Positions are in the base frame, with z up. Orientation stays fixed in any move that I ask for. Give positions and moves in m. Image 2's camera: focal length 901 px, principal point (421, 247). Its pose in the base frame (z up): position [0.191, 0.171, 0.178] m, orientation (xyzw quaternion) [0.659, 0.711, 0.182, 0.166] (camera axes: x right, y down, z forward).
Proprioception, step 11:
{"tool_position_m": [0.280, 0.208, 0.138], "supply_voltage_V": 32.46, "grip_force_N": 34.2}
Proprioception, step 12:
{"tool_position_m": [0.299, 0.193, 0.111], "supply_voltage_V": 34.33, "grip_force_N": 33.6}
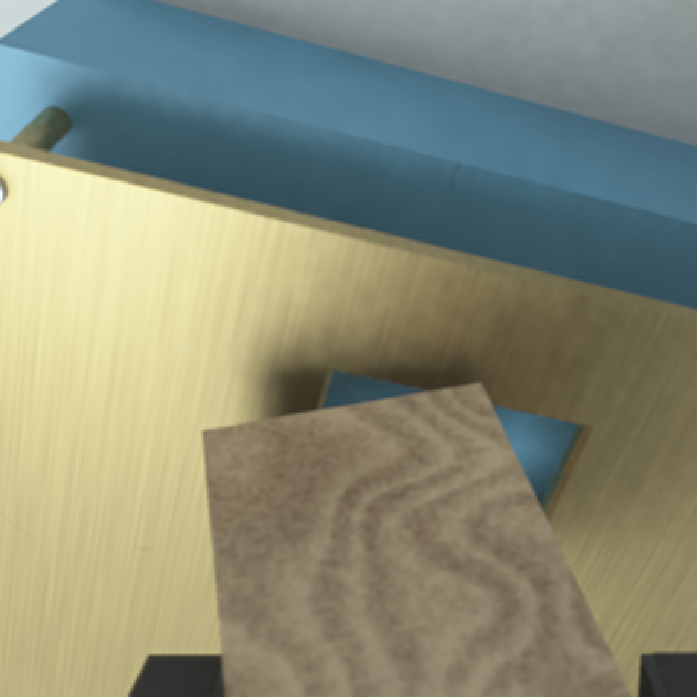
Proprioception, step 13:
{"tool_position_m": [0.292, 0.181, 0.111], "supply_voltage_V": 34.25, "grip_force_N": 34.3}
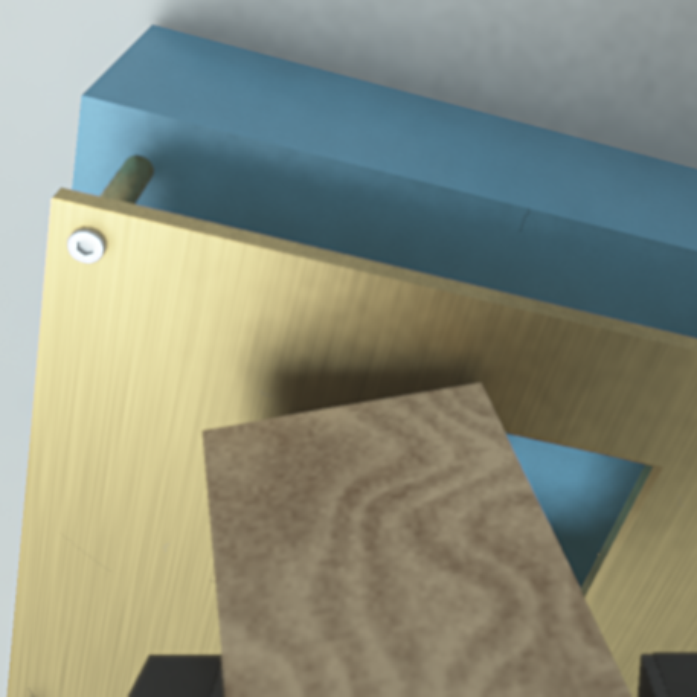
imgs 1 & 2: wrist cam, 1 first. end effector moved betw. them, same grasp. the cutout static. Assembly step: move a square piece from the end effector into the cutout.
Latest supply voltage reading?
34.25 V

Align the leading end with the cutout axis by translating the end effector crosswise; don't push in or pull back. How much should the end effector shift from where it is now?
[0.013, 0.025, 0.000]

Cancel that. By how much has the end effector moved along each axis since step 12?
[-0.007, -0.012, 0.000]
